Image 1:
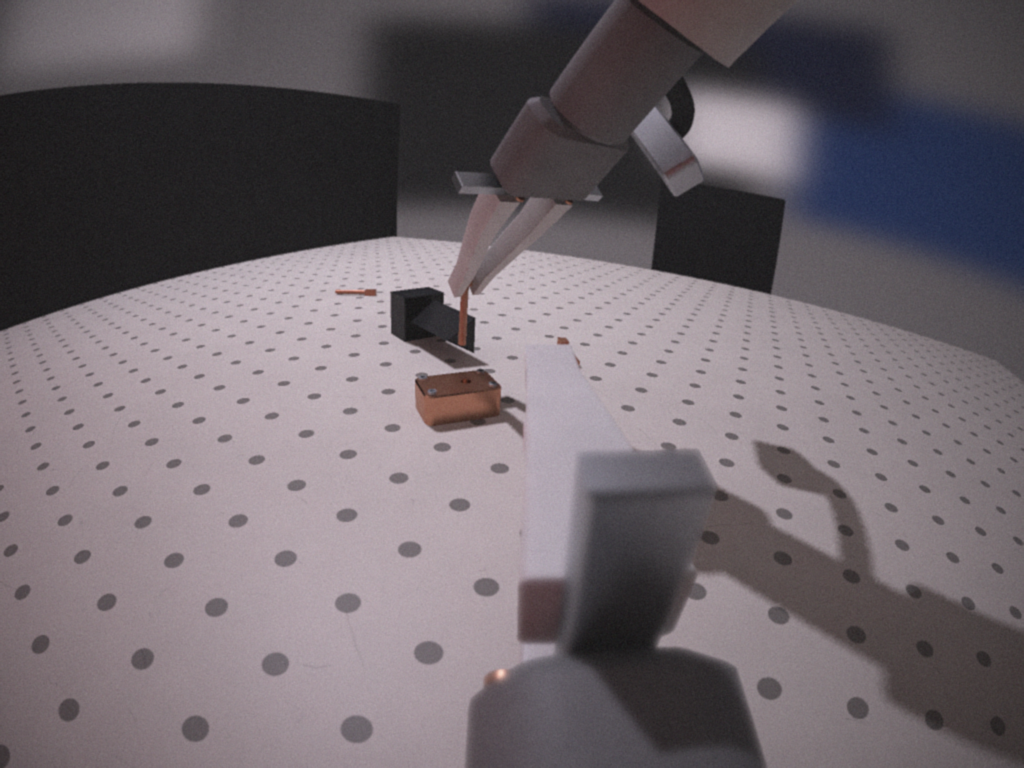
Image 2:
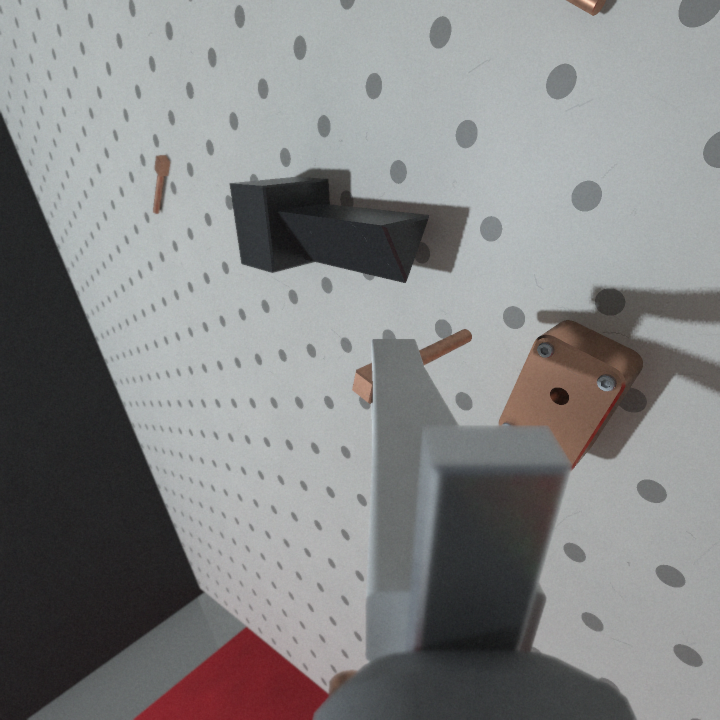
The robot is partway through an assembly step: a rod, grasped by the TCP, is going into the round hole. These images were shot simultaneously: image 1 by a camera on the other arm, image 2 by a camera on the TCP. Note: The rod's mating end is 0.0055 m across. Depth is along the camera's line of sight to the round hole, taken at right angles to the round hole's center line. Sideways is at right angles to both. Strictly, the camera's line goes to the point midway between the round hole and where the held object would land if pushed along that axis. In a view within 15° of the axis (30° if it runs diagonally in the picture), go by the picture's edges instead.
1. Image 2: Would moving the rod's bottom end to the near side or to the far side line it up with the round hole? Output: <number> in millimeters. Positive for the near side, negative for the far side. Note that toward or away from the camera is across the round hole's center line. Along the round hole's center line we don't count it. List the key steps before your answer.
Image 2: tip at (466, 335), round hole at (559, 396)
Image 1: tip at (461, 344), round hole at (465, 381)
Let g be the gap along the axis, d the offset away from image 2's camera, and s the offset downward in image 2
s ≈ -38.3 mm
In image 2 it looks 7.2 mm out along the axis: 0.55 g + 0.82 d + 0.16 s = 7.2
In image 1 it looks 26.5 mm out along the axis: 0.92 g + 0.05 d - 0.4 s = 26.5
Solving: g = 11.7 mm, d = 8.4 mm
=> 8.4

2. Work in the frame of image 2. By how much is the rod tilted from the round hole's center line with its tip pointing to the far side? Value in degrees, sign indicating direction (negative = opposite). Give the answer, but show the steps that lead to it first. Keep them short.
If it were straight, the rod would be seen about 38° from end-on
It's seen about 37° from end-on
Its tail end leans 38 - 37 = 1° to the near side, so its tip points to the far side
=> 1

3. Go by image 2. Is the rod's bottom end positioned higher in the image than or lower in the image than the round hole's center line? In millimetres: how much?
Higher, 38.3 mm

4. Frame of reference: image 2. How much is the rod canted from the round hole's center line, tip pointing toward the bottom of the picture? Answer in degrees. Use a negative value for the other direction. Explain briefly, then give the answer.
Tip at (466, 335)
50 mm back along its center line: (379, 378)
If it were straight, that would be at (379, 382)
The difference has a component of 2.7 px toward the top of the picture
At about 3.13 px/mm, that's 2.7 / 3.13 = 0.9 mm
Its tail end leans asin(0.9 / 50) = 1° that way, so its tip points toward the bottom of the picture
=> 1
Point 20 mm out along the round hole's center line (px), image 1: (466, 352)
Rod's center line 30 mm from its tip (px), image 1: (464, 303)
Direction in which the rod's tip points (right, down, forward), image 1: [-0.08, 0.92, 0.38]
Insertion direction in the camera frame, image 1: [-0.06, 0.92, 0.40]
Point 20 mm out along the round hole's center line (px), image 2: (534, 418)
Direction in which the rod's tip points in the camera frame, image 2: [0.70, -0.31, 0.64]
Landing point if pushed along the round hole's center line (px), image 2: (482, 326)
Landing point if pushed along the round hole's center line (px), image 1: (461, 359)

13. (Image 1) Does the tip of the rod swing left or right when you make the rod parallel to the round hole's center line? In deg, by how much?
Right, 1°
